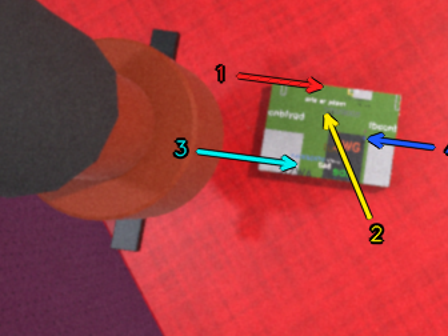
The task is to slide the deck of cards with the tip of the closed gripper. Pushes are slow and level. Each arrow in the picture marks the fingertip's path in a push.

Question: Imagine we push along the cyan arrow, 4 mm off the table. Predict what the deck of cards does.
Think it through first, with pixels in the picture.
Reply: The push goes from (198, 151) to (293, 164).
In the picture, it goes mostly right.
The center of mass is at (331, 133).
The push's line passes below the center of mass.
Pushing right, below the center of mass, turns it counterclockwise.
Answer: It slides, and turns counterclockwise by about 10° (seen from above).
